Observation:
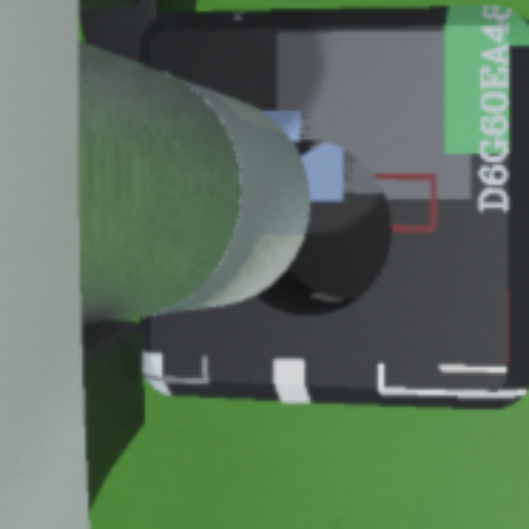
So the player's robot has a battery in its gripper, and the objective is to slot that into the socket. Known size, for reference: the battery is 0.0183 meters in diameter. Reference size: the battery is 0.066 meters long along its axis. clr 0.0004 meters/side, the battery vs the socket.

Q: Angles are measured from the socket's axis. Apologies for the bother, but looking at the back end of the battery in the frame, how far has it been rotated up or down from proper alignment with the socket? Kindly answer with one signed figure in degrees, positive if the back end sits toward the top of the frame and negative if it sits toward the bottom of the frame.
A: +3°
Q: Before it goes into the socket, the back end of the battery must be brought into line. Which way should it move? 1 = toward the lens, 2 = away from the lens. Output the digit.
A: 2
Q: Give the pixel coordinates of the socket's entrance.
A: (305, 228)
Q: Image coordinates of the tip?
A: (209, 201)
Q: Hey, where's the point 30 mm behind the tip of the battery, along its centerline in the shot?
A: (85, 187)
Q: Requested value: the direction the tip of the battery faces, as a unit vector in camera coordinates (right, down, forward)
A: [0.11, 0.04, 0.99]
